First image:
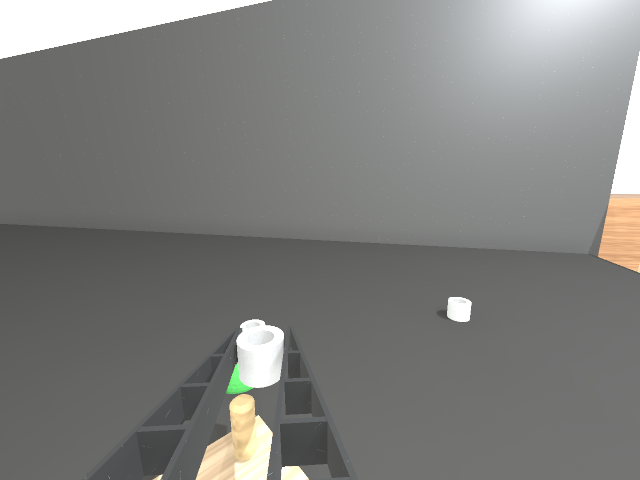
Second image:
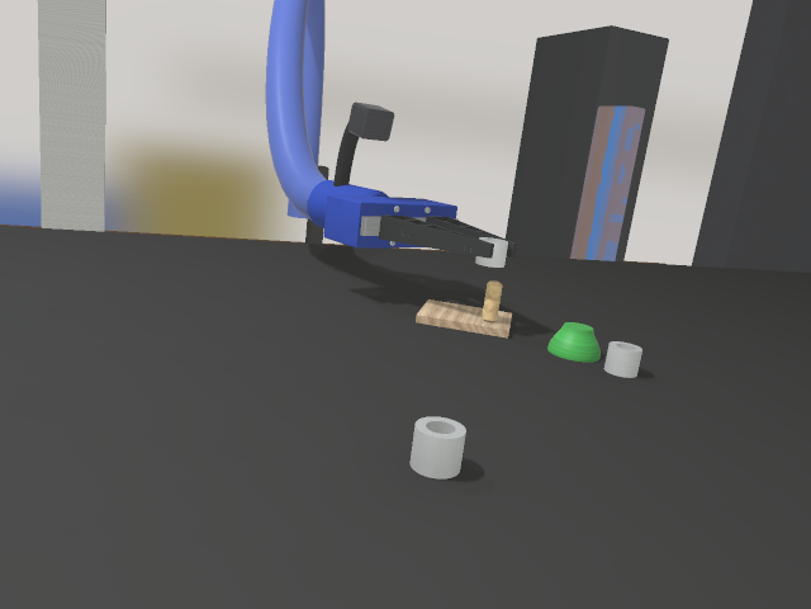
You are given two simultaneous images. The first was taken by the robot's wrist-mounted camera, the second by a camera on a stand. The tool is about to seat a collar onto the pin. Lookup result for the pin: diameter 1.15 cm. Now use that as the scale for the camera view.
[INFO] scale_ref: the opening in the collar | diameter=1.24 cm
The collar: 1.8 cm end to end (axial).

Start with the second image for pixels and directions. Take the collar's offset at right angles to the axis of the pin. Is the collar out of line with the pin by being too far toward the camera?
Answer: Yes
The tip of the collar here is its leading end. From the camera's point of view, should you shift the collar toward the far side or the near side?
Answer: The far side
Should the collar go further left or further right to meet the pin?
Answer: right
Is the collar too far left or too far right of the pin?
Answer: left
